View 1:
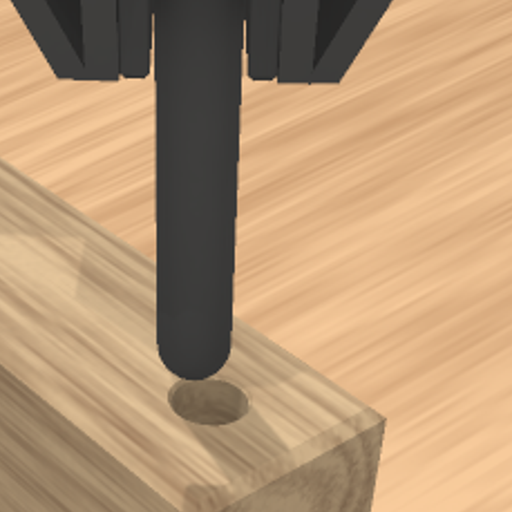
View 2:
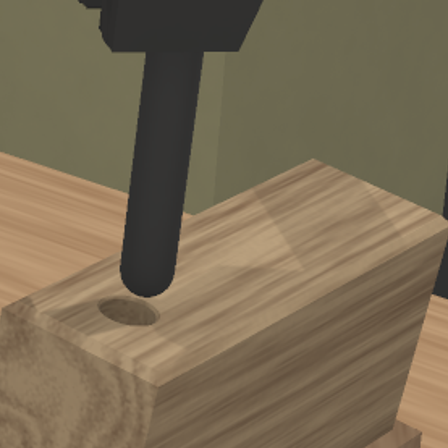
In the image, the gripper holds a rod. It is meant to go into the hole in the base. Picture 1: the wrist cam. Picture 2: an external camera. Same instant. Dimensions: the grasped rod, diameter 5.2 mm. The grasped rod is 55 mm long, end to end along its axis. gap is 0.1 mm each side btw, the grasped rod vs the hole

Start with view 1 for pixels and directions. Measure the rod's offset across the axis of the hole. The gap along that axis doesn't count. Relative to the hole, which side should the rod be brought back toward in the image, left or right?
Right
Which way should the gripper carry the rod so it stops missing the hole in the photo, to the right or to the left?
It should carry it to the right.
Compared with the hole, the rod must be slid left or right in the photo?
Right
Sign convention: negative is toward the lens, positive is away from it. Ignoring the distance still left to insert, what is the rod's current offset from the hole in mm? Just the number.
1.6
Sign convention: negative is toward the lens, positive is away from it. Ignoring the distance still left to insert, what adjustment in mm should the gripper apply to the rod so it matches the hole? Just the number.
-1.6
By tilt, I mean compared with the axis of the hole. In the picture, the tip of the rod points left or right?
right
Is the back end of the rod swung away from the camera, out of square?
No
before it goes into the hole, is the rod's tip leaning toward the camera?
no
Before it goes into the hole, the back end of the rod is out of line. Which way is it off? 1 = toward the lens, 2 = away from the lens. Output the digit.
1
